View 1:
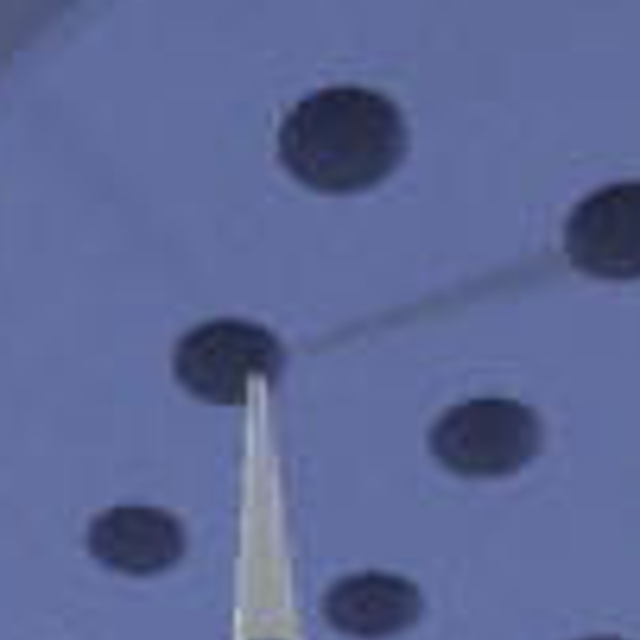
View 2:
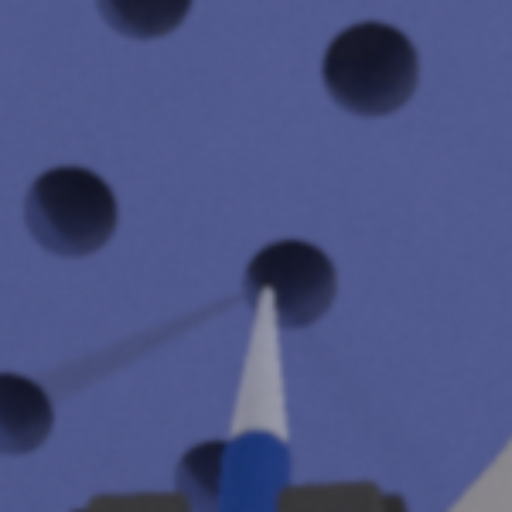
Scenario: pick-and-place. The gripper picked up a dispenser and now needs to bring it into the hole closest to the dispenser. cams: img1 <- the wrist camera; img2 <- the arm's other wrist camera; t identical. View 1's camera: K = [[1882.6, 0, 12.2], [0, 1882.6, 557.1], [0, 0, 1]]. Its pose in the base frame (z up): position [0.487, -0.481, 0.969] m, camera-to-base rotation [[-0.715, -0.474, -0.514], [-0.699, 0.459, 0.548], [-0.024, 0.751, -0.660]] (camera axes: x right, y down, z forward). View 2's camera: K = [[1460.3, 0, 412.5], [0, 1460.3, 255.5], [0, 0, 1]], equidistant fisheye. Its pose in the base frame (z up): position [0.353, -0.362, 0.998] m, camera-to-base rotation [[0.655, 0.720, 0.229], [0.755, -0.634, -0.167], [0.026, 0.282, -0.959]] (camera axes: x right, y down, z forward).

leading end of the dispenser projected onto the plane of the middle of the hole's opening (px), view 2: (267, 286)
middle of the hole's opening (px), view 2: (290, 284)
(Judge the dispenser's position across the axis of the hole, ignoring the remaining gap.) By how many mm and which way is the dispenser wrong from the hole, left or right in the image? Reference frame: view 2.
2.8 mm left
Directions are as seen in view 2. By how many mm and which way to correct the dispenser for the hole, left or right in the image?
2.8 mm right
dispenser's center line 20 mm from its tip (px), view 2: (262, 369)
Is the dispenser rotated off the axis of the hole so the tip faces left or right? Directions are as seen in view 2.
right
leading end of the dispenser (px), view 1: (257, 379)
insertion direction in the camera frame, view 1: [0.10, -0.73, 0.67]
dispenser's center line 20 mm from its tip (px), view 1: (262, 517)
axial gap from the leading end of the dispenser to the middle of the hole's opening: 2.6 mm
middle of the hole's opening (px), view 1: (229, 362)
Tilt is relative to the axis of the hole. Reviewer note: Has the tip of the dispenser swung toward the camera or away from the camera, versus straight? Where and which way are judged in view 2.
The tip has swung 4° toward the camera.
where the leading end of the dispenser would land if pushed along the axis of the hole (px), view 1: (257, 362)
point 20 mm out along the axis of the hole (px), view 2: (294, 346)
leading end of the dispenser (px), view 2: (267, 293)
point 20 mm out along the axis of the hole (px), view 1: (223, 508)
